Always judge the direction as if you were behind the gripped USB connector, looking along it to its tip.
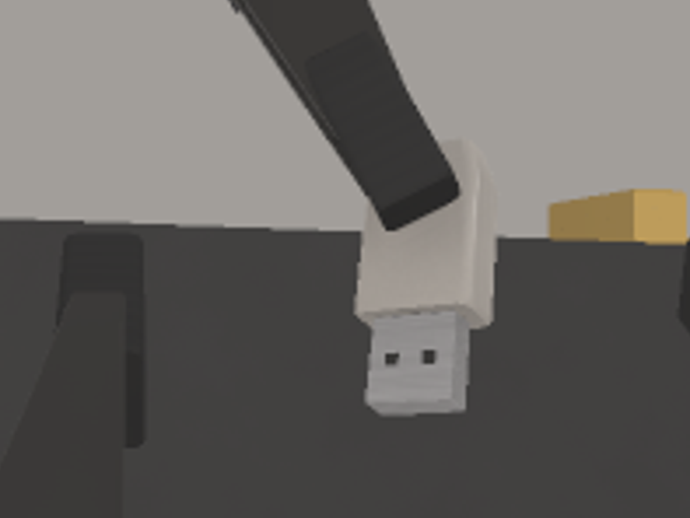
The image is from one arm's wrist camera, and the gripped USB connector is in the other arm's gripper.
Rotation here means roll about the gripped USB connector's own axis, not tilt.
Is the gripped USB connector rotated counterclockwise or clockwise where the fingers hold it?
clockwise

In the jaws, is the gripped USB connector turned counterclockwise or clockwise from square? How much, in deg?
clockwise, 17 degrees
